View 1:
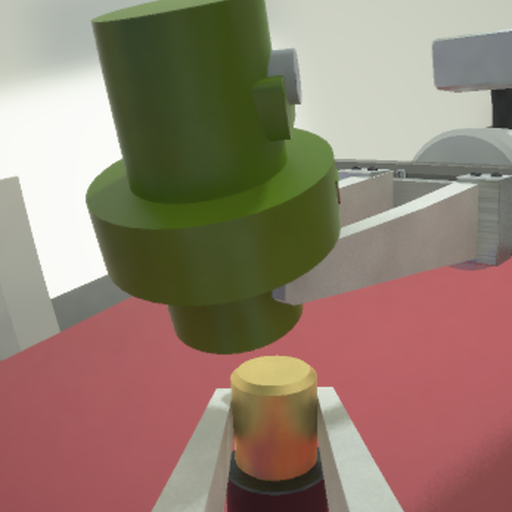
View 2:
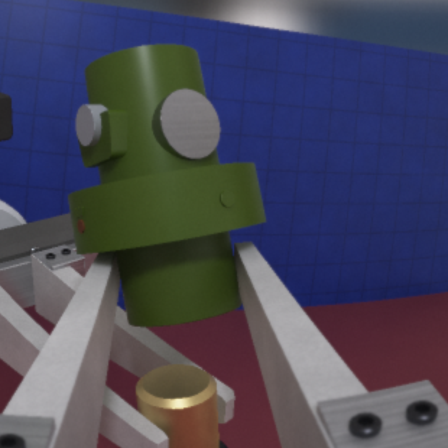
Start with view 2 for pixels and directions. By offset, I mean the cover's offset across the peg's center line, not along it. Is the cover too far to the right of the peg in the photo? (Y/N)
Y
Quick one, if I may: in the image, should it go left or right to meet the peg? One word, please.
left
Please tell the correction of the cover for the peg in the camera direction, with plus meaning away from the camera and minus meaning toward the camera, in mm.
-9 mm
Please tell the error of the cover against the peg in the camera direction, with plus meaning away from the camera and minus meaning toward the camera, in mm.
+9 mm
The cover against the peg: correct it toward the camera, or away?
toward the camera
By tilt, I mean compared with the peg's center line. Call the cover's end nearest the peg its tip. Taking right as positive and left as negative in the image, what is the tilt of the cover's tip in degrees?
7°
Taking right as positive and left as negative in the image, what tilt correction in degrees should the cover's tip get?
-7°
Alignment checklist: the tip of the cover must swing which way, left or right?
left
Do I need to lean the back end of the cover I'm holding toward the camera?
Yes.
